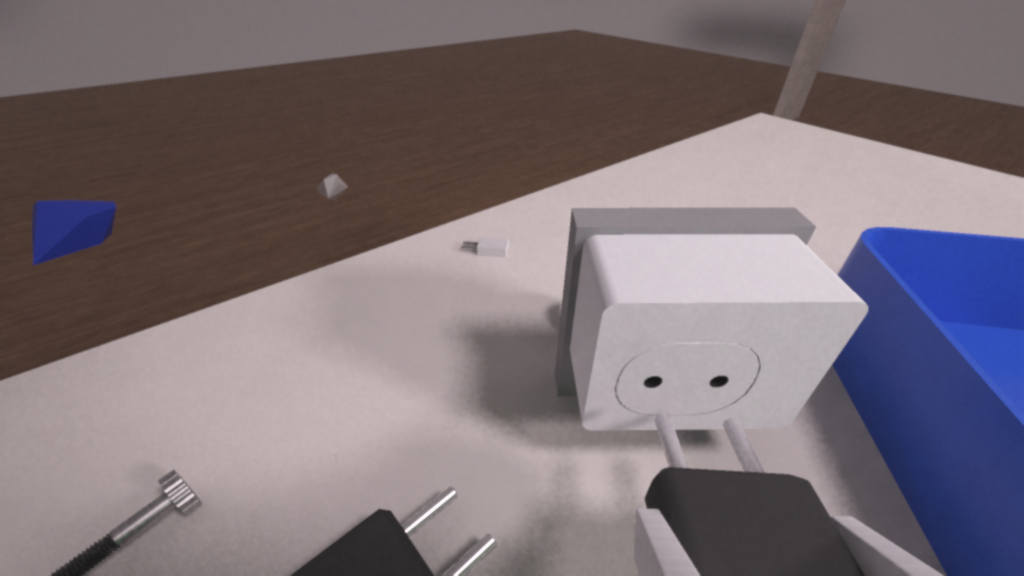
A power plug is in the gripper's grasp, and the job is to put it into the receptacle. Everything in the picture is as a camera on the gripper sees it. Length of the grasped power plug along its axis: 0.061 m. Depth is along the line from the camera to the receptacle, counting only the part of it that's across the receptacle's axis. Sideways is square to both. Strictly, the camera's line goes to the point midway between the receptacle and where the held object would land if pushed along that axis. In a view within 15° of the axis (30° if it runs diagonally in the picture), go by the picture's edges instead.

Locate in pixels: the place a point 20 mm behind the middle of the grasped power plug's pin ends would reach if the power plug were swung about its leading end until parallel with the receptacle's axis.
(725, 491)
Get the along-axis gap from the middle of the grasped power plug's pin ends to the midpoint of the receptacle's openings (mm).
9.4
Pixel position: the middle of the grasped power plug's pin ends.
(696, 420)
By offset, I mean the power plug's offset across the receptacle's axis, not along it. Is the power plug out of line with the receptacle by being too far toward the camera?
No
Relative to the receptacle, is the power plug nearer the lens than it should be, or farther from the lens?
Farther
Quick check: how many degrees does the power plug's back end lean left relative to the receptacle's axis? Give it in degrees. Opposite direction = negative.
0.0
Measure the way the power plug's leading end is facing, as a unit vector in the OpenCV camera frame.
[0.02, -0.56, 0.83]
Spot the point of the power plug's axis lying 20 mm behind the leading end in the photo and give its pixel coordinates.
(724, 488)
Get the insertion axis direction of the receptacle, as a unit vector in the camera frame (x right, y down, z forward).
[-0.02, -0.62, 0.79]
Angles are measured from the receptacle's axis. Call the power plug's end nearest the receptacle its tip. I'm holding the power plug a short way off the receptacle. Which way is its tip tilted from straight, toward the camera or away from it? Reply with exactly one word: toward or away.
away
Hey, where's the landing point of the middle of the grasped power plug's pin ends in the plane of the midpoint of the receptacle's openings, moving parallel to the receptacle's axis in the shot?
(684, 392)
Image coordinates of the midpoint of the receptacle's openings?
(686, 381)
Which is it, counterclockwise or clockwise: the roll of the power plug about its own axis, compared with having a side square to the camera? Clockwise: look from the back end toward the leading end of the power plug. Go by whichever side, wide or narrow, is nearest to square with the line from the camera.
clockwise
